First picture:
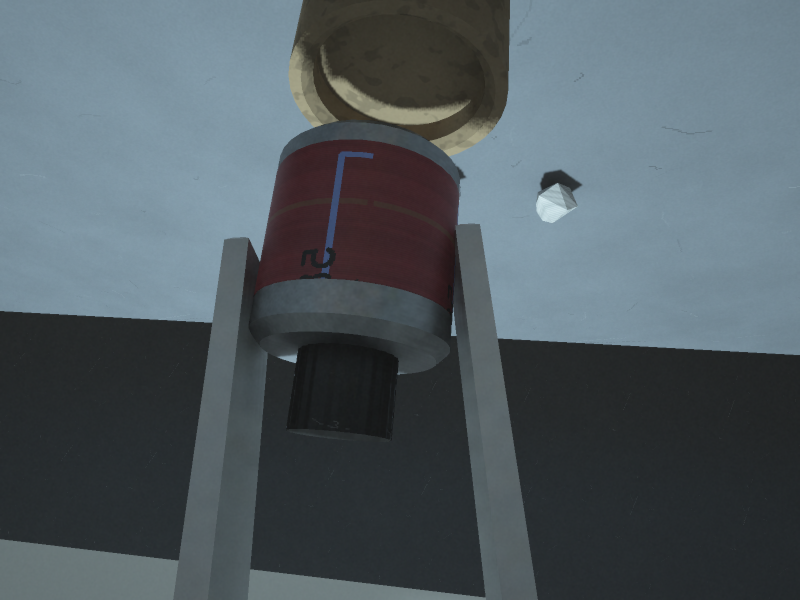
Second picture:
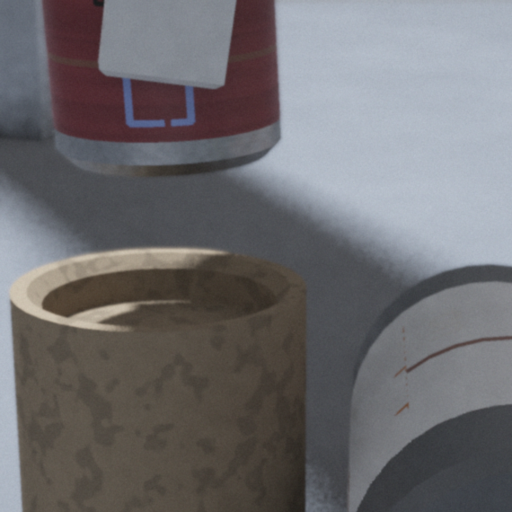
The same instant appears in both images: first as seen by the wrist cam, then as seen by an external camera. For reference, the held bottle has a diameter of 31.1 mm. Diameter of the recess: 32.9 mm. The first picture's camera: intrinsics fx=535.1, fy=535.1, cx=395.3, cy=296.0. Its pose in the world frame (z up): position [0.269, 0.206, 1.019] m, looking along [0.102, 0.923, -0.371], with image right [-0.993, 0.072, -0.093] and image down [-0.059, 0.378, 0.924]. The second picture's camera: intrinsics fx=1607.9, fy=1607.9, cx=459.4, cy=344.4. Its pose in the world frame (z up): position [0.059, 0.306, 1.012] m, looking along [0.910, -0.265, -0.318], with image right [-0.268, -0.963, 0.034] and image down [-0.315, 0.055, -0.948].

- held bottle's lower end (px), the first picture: (371, 169)
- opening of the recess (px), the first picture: (397, 96)
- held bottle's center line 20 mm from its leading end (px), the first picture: (358, 275)
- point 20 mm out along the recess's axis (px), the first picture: (387, 184)
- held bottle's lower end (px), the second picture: (171, 154)
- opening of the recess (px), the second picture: (160, 286)
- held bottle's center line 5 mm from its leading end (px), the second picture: (168, 119)
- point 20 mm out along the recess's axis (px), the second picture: (156, 148)
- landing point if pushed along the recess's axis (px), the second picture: (174, 280)
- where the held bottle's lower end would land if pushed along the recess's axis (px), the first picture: (382, 87)
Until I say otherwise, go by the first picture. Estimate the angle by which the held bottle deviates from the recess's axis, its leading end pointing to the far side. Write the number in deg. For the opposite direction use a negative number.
-2.6
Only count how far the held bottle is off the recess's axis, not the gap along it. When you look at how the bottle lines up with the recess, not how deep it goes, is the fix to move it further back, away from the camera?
Yes
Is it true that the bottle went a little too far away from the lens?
No
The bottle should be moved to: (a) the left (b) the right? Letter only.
b
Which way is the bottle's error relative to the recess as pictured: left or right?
Left
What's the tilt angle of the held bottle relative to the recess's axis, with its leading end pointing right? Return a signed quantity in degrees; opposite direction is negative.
-0.5
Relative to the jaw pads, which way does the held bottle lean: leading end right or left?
right
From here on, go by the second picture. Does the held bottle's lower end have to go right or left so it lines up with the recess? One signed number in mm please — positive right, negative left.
-2.0
